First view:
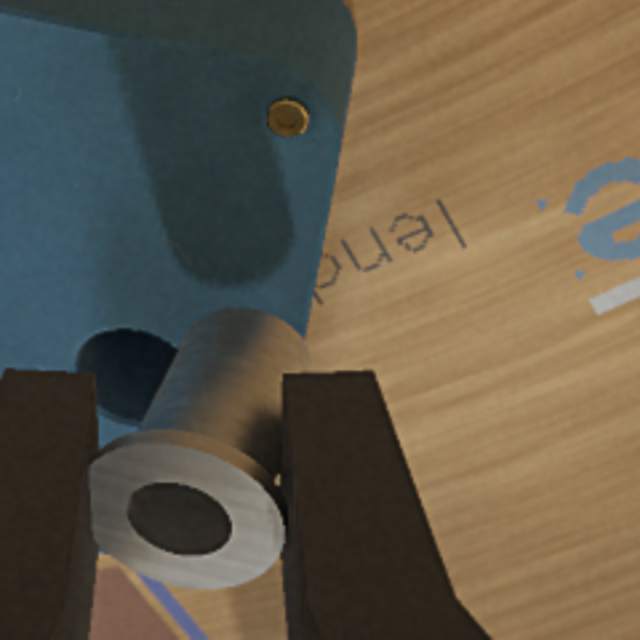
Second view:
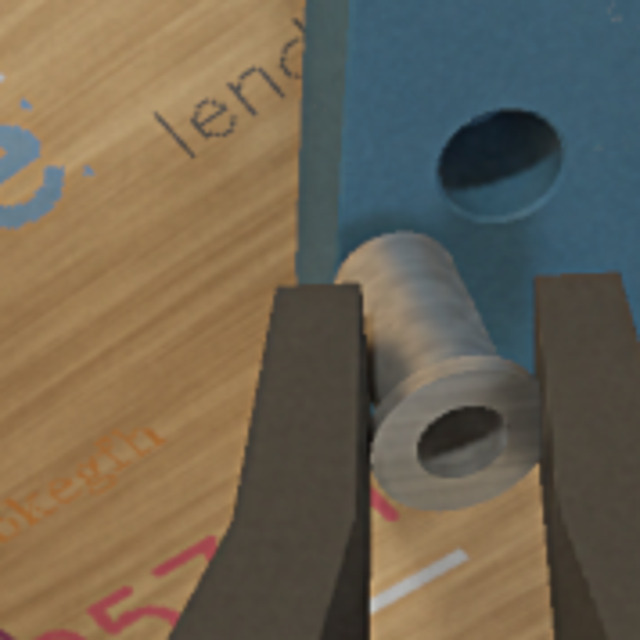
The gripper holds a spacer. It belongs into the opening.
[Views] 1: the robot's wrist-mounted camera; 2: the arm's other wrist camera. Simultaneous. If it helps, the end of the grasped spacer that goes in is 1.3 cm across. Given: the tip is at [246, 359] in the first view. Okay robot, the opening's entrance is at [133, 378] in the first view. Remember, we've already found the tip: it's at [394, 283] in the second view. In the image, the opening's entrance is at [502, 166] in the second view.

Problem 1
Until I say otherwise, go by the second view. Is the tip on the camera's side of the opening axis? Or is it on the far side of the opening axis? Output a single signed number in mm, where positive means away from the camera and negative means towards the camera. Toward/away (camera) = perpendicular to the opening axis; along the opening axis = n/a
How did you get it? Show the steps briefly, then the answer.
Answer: The second view: tip at [394, 283], opening at [502, 166]
The first view: tip at [246, 359], opening at [133, 378]
Let g be the gap along the axis, d the offset away from the second view's camera, and s the offset to the right in the second view
s ≈ -14.9 mm
In the second view it looks 6.5 mm out along the axis: 0.59 g + 0.81 d + 0.06 s = 6.5
In the first view it looks -5.9 mm out along the axis: 0.64 g - 0.64 d + 0.42 s = -5.9
Solving: g = 5.6 mm, d = 5.0 mm
So: 5.0
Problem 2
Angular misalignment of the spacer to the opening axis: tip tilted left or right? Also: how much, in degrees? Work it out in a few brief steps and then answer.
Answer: Tip at [394, 283]
20 mm back along its center line: [447, 407]
If it were straight, that would be at [434, 409]
The difference has a component of 13.4 px right
At about 10.55 px/mm, that's 13.4 / 10.55 = 1.3 mm
Its back end leans asin(1.3 / 20) = 4° that way, so its tip points left
So: Left, 4°
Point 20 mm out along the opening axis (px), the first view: [83, 494]
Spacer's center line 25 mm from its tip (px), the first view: [178, 519]
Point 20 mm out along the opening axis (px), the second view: [553, 280]
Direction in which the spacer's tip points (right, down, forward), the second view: [-0.25, -0.61, 0.75]
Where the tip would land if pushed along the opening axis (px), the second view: [384, 252]
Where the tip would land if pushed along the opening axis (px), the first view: [255, 329]
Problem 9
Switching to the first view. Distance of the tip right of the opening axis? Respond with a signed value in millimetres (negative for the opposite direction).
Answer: 10.4
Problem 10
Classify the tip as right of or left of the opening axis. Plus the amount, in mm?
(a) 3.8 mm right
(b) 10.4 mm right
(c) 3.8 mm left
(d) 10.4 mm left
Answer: b
